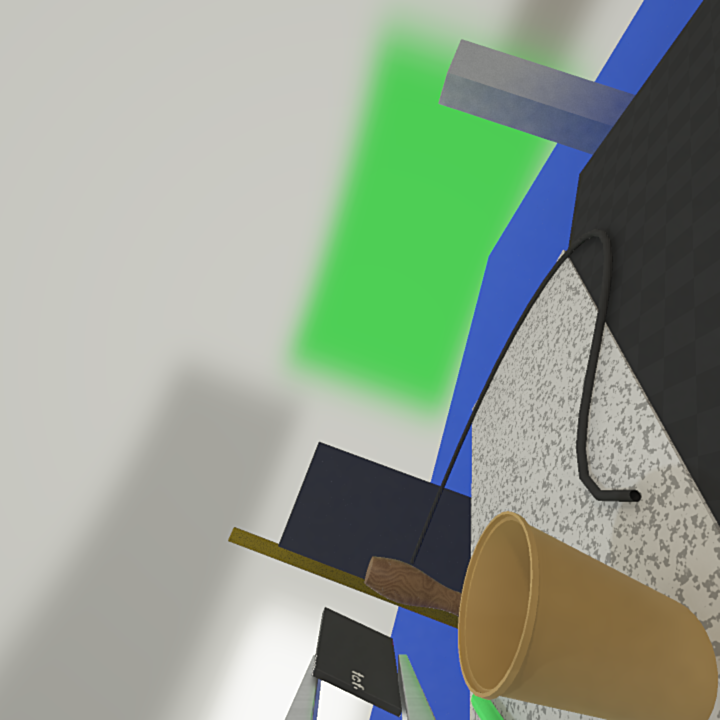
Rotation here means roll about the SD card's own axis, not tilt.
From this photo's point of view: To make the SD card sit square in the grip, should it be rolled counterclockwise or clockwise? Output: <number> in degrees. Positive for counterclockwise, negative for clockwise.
24
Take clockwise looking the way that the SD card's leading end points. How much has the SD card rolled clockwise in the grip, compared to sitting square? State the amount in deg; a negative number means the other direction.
24
